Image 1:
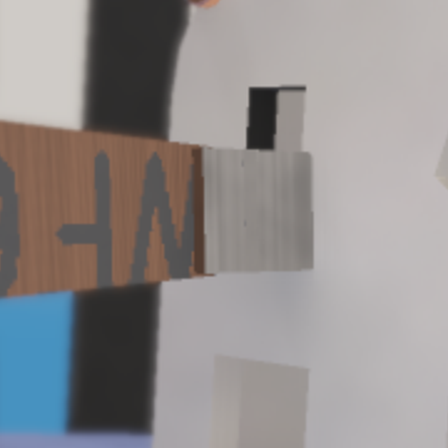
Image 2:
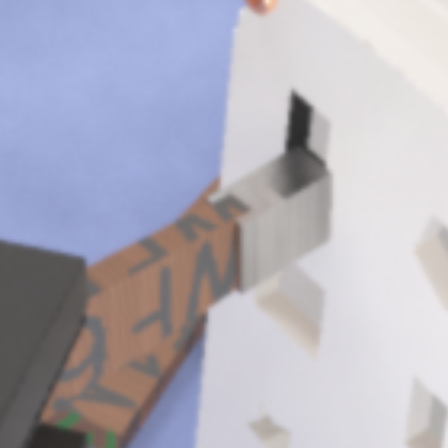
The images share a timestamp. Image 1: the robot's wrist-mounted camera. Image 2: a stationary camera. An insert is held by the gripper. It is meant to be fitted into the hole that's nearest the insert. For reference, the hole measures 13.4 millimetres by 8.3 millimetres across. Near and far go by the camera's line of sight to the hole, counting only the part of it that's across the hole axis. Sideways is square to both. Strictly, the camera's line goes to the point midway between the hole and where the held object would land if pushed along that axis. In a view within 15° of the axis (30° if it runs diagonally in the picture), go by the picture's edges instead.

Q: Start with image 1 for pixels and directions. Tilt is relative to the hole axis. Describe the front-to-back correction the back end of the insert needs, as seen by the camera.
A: Leaning away from the camera
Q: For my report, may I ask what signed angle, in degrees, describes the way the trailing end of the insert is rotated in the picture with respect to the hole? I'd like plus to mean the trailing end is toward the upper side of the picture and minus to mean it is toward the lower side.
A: -1.9°
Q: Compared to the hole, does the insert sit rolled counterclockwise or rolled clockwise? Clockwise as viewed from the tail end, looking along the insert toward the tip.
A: counterclockwise
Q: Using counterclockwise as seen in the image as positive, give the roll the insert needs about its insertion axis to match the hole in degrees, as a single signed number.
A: -4.4
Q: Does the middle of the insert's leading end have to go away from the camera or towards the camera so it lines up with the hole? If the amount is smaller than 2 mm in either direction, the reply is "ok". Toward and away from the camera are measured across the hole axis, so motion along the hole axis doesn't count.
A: away
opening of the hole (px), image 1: (273, 149)
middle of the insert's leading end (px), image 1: (288, 212)
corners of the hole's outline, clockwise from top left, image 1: (249, 87), (305, 85), (298, 213), (242, 210)
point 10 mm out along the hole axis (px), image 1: (206, 143)
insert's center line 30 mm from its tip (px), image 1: (73, 211)
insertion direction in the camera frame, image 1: [0.73, -0.01, 0.68]
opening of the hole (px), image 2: (306, 141)
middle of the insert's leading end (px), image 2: (315, 192)
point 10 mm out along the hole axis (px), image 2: (250, 171)
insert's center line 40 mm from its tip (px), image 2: (84, 330)
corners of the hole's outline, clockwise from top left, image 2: (291, 87), (331, 122), (322, 195), (283, 160)
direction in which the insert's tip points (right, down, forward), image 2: [0.76, -0.35, 0.55]
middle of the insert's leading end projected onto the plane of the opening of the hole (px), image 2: (317, 190)
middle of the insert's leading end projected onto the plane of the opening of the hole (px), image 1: (291, 212)
